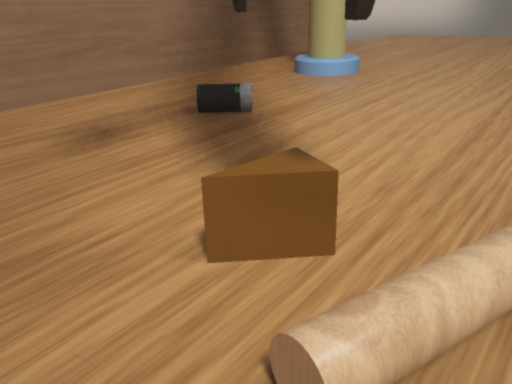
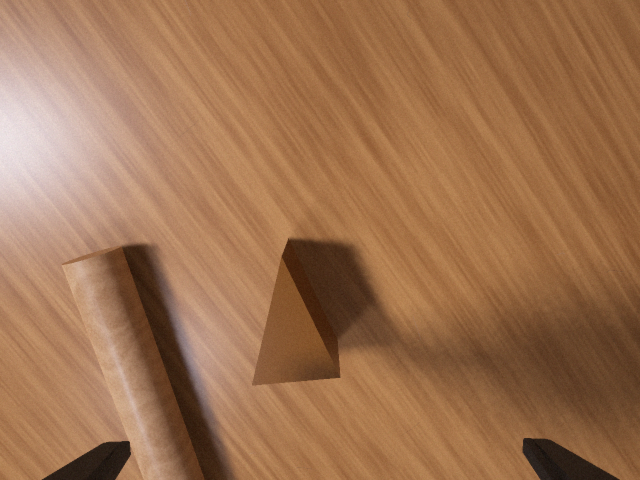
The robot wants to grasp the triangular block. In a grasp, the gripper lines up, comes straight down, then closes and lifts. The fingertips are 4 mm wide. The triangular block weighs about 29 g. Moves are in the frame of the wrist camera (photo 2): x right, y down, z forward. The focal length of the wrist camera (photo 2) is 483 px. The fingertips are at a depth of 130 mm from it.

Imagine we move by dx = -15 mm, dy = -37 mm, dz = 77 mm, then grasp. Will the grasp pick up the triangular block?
Yes

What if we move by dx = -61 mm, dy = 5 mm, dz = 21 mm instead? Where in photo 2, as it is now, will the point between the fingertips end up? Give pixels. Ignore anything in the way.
(130, 434)

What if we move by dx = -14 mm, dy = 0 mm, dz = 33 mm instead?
(283, 403)
